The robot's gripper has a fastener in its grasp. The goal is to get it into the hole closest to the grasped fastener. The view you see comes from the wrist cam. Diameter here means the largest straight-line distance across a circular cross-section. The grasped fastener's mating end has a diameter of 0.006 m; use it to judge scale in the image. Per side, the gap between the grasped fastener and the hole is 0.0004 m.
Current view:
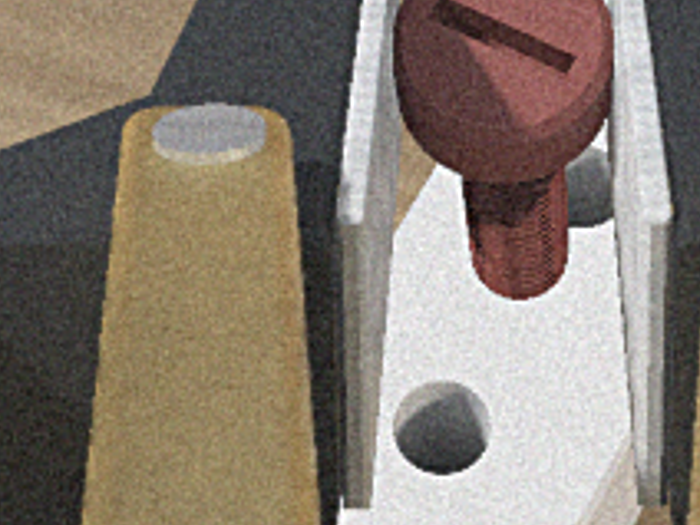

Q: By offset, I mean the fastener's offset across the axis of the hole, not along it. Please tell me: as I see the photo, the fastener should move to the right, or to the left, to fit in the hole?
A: To the left
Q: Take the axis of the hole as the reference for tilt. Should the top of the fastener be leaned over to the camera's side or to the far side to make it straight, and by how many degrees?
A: To the far side, 3.0 degrees.
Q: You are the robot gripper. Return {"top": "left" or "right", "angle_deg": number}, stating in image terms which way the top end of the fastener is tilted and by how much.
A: {"top": "left", "angle_deg": 4.6}
